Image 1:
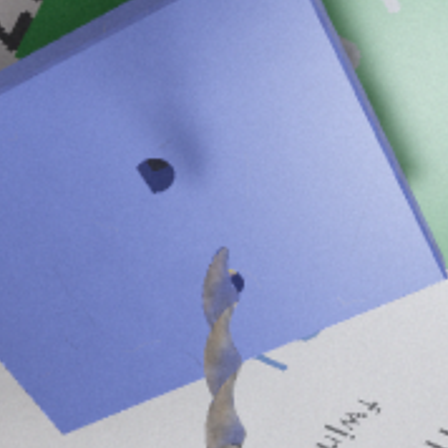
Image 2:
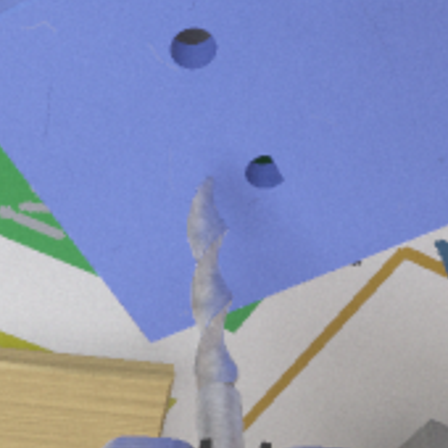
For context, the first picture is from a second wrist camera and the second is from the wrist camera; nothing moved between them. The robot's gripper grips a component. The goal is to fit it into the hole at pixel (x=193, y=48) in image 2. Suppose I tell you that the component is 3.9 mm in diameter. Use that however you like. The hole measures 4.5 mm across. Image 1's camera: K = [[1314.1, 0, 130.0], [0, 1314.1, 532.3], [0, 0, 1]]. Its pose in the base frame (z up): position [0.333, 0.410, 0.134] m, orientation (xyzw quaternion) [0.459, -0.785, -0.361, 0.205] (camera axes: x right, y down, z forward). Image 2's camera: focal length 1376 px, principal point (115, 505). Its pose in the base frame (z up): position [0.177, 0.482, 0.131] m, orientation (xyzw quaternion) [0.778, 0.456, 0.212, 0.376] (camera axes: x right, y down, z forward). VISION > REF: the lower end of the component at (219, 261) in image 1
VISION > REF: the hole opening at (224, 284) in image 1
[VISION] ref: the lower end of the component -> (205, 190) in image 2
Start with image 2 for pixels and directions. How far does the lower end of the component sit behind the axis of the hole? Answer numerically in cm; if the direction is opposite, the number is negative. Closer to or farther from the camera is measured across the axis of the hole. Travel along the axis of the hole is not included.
1.02
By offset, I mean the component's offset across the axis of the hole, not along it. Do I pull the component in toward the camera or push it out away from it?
Pull it in toward the camera, 10.2 mm.
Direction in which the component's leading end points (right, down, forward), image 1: [0.02, -0.77, 0.64]
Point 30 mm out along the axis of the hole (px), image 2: (201, 255)
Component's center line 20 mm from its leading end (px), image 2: (213, 330)
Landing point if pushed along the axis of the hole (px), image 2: (202, 136)
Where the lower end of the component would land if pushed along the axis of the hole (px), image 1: (216, 211)
